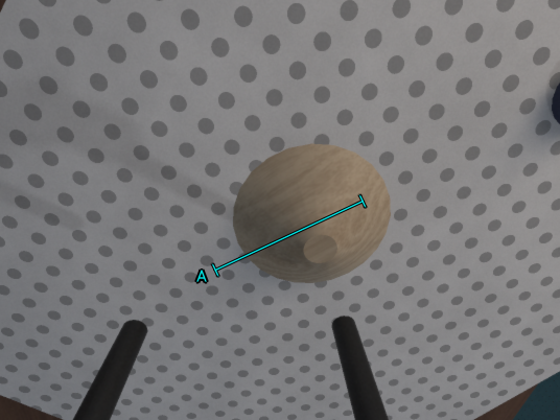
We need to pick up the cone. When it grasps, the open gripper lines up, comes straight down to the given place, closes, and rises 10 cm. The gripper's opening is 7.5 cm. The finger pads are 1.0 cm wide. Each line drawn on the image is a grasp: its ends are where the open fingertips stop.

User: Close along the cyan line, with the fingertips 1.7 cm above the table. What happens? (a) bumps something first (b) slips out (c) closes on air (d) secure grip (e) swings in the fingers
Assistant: b
